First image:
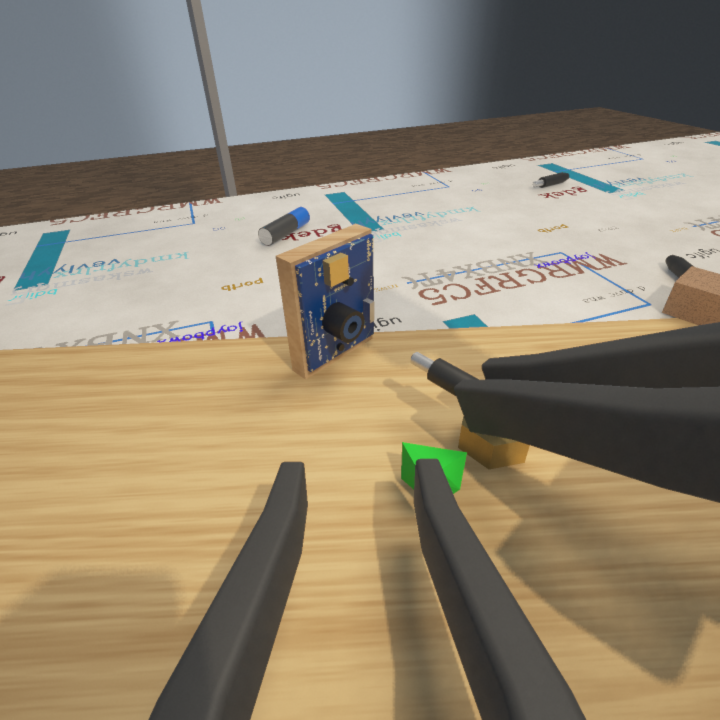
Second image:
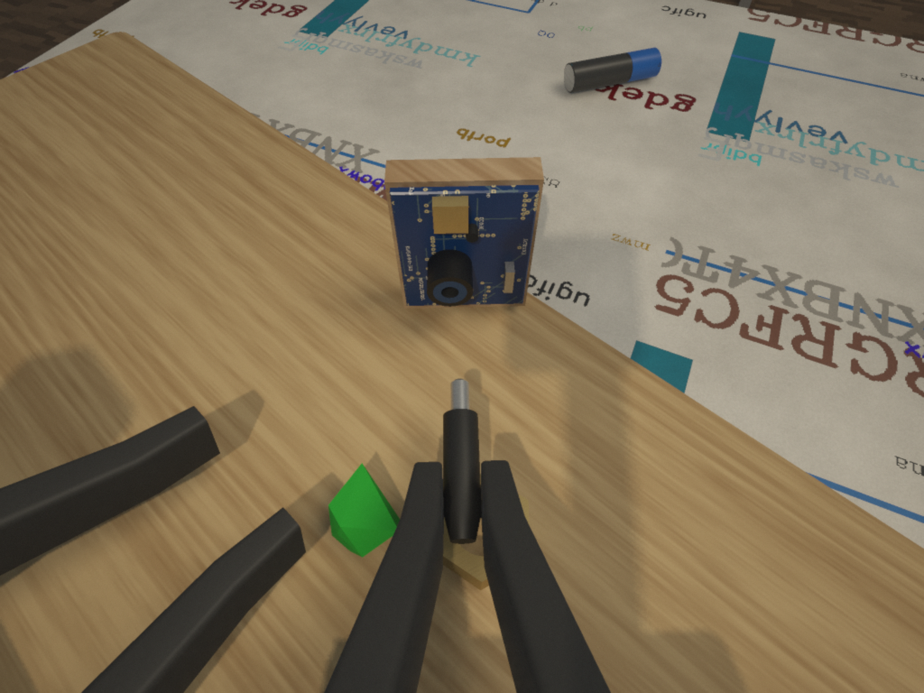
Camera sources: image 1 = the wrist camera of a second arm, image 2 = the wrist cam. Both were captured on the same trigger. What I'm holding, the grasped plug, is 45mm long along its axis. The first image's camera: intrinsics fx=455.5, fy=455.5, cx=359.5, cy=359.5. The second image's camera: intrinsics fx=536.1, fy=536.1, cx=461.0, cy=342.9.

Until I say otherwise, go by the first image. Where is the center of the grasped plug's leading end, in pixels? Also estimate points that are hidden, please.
[413, 357]
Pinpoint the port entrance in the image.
[352, 327]
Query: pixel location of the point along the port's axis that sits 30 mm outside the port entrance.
[403, 354]
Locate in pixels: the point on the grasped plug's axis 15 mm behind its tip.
[442, 373]
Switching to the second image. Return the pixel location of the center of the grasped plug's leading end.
[459, 381]
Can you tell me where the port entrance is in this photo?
[449, 292]
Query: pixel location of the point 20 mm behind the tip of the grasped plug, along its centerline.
[461, 445]
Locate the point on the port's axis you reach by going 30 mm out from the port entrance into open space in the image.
[450, 371]
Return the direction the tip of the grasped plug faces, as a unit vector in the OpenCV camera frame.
[-0.02, -0.86, 0.52]
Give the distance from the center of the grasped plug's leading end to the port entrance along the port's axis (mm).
32.9
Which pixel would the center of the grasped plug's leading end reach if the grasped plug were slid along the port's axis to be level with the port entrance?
[457, 294]
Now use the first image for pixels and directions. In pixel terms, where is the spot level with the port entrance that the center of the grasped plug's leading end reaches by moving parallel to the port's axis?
[356, 327]
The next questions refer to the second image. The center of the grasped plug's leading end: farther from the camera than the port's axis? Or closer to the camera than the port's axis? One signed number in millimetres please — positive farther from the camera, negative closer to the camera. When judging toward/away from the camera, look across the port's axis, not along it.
+1.1
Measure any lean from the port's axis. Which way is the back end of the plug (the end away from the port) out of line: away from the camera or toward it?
Away from the camera
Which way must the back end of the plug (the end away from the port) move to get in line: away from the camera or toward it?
Toward it
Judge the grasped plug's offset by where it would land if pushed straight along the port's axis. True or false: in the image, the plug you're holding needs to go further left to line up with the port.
True
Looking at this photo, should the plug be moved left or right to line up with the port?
It should be moved left.
